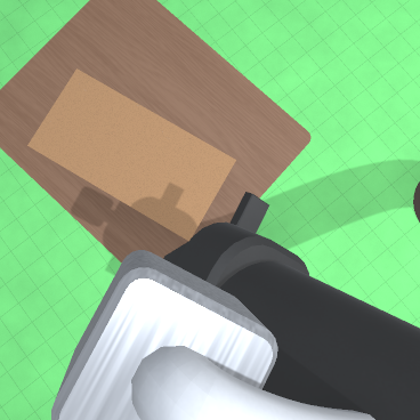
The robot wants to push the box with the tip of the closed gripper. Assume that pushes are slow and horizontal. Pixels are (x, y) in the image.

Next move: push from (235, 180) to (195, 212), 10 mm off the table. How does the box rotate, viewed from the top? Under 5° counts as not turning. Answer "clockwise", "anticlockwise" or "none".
clockwise
